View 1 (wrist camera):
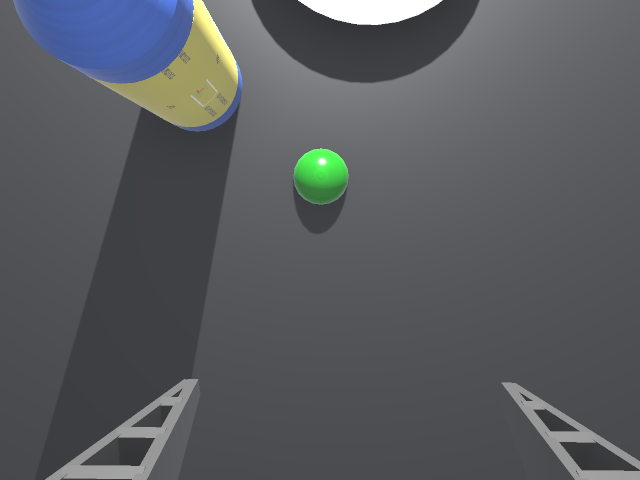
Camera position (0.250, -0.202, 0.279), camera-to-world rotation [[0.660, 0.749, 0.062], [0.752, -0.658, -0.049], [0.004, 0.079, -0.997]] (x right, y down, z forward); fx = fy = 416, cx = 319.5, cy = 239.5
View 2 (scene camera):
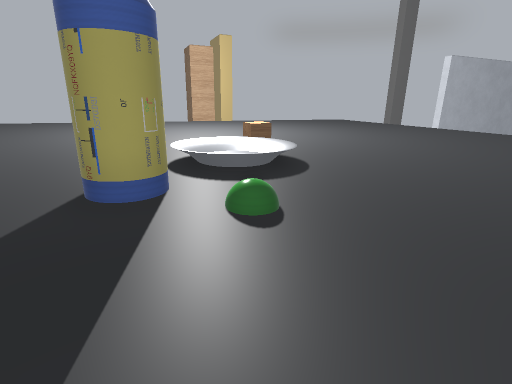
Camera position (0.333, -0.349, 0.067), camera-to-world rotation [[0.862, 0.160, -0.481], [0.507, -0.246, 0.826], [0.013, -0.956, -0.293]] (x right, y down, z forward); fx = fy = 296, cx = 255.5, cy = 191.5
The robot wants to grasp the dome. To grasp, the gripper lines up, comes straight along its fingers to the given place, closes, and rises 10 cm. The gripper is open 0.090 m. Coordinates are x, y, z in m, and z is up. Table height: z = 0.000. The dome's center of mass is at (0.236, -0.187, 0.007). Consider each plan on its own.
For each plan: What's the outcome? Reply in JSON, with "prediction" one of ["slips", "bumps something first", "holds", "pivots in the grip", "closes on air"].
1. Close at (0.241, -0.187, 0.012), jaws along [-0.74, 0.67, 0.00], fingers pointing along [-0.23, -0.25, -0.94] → {"prediction": "slips"}
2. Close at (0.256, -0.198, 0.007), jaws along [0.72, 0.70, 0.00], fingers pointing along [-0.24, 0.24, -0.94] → {"prediction": "closes on air"}
